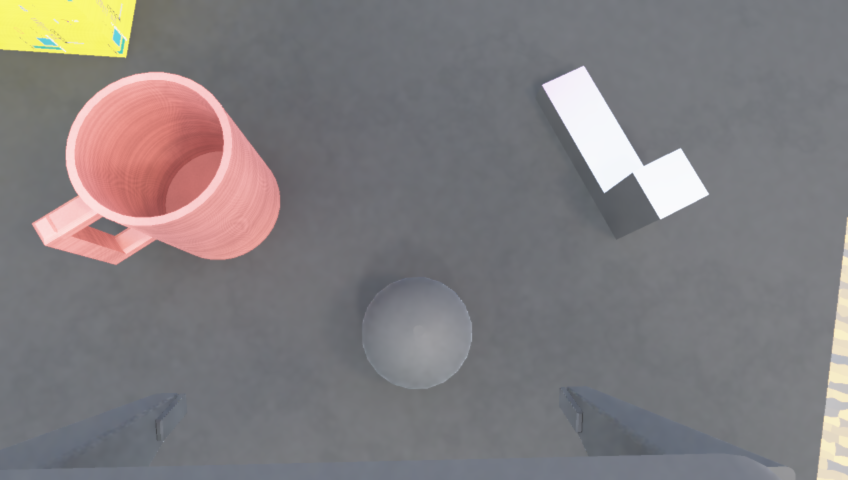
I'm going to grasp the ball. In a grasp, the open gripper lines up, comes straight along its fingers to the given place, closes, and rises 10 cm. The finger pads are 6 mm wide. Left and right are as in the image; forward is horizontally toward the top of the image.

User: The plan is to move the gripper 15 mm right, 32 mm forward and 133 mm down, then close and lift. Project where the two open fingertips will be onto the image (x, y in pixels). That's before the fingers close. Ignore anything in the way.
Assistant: (317, 313) and (510, 311)

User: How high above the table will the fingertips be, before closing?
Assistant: 21 mm

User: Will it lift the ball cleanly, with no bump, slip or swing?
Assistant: Yes

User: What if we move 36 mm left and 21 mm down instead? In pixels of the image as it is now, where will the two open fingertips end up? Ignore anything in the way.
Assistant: (99, 395) and (432, 390)
